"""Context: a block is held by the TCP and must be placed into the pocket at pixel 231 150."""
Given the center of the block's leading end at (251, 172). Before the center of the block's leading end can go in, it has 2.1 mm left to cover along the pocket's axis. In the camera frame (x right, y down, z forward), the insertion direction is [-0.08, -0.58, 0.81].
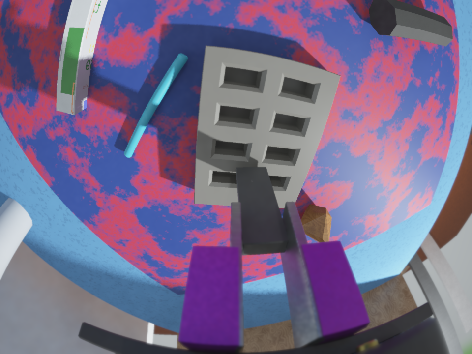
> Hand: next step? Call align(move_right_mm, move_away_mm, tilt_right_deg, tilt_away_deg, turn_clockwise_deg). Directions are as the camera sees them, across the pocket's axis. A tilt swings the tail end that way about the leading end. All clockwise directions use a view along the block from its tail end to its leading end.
align(-8.4, -15.4, 2, 3, 8)

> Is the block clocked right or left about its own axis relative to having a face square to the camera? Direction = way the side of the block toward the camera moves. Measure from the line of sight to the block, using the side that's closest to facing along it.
Right
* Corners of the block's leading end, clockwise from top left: (237, 167), (265, 167), (264, 176), (237, 177)
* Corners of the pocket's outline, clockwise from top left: (215, 142), (248, 145), (245, 158), (214, 155)
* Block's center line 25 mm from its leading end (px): (256, 200)
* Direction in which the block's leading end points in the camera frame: [-0.04, -0.55, 0.84]
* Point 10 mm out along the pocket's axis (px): (232, 159)
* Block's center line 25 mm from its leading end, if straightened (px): (258, 201)
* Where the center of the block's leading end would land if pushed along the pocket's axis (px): (250, 170)
